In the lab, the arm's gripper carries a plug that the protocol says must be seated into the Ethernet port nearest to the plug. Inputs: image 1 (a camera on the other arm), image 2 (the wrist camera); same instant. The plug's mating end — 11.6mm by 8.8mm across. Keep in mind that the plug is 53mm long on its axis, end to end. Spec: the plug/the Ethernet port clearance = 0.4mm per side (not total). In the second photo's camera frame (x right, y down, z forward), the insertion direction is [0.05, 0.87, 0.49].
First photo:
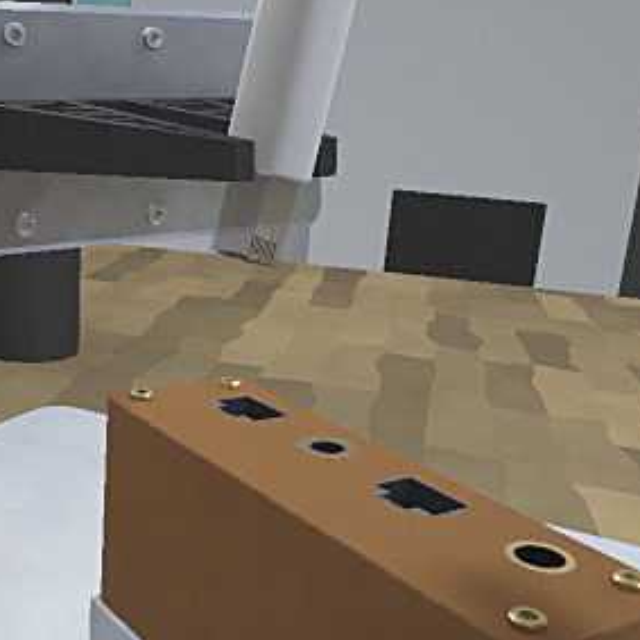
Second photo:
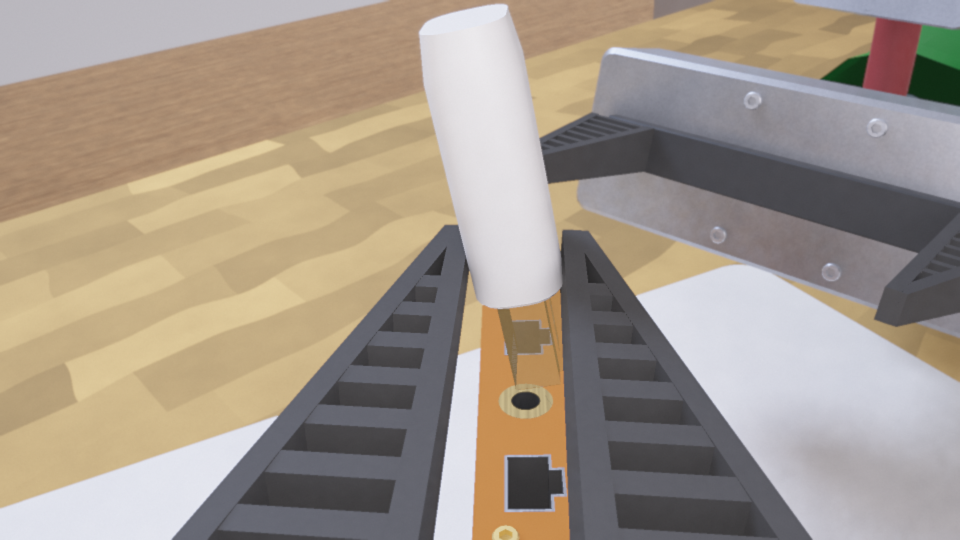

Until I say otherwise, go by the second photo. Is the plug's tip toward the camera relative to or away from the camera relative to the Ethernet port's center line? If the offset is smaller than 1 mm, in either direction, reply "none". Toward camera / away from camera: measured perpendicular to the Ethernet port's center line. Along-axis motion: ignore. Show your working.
The second photo: bottom at (538, 365), Ethernet port at (528, 482)
The first photo: bottom at (244, 258), Ethernet port at (251, 408)
Let g be the gap along the axis, d the offset away from the second photo's camera, and s the offset to the right in the second photo
s ≈ 1.9 mm
In the second photo it looks 17.1 mm out along the axis: 0.71 g + 0.71 d - 0.01 s = 17.1
In the first photo it looks 26.2 mm out along the axis: 0.95 g - 0.25 d - 0.18 s = 26.2
Solving: g = 27.1 mm, d = -3.0 mm
Answer: Toward
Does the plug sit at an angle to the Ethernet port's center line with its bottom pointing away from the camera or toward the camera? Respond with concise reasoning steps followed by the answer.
If it were straight, the plug would be seen about 53° from end-on
It's seen about 56° from end-on
Its back end leans 56 - 53 = 3° away from the camera, so its bottom points toward the camera
Answer: Toward
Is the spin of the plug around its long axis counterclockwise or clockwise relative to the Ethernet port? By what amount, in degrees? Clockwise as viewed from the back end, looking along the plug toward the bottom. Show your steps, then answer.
Across its bottom, its midline runs from (510, 369) to (567, 361)
Matched to the Ethernet port, that would run from (510, 370) to (567, 361)
So it's rolled about 2° clockwise
Answer: Clockwise, 2°
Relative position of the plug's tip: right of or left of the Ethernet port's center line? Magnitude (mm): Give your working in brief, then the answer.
Bottom at (538, 365), Ethernet port at (528, 482)
Gap along the axis ≈ 27.2 mm
Pushed straight in, it lands at (540, 495)
Its miss has a component of 11.4 px right
Scale that way ≈ 5.86 px/mm
Offset = 11.4 / 5.86 = 1.9 mm
Answer: Right, 1.9 mm
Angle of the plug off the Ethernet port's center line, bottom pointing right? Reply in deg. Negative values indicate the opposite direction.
+10
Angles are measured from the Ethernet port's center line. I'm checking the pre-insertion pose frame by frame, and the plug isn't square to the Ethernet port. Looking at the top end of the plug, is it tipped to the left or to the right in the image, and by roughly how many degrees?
To the left, about 10°
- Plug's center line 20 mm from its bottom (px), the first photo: (272, 143)
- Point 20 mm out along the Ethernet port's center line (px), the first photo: (259, 300)
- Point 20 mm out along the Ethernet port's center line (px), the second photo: (526, 390)
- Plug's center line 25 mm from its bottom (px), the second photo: (506, 218)
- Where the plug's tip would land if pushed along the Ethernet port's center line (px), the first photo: (233, 404)
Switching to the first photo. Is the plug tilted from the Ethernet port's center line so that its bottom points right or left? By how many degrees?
Left, 9°
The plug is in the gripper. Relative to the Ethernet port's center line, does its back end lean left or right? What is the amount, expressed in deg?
Right, 9°
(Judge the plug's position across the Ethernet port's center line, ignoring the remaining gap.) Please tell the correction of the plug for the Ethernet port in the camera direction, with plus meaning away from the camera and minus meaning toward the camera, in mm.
-1.3 mm
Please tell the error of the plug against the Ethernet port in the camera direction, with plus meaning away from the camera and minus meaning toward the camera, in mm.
+1.3 mm
